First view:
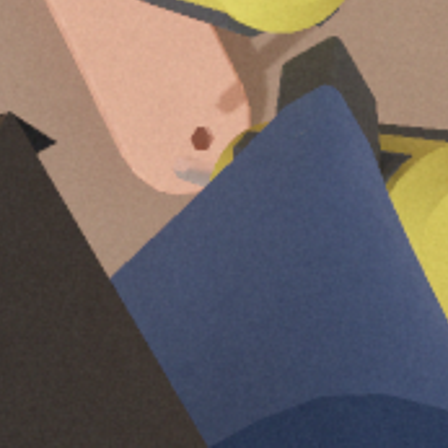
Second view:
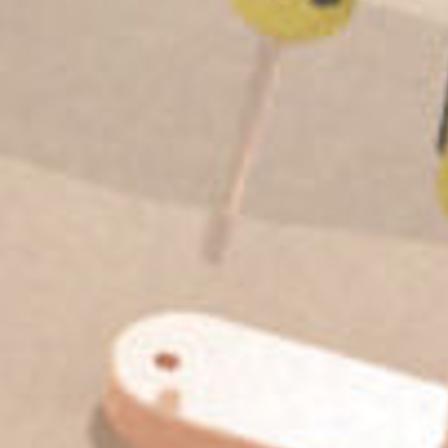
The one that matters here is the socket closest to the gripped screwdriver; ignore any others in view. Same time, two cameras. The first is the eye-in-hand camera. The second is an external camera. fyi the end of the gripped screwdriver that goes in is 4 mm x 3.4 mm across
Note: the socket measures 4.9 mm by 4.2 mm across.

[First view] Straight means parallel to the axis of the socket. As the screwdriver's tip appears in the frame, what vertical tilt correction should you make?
Tip tilted up

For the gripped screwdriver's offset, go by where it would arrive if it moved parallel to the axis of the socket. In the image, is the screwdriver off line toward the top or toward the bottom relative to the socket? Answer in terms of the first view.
Toward the bottom

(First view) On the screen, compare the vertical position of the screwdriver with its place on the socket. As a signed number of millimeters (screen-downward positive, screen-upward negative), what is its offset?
+1.5 mm

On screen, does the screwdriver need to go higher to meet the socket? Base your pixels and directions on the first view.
Yes

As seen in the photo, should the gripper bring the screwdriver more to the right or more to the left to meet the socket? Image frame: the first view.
It should bring it more to the right.
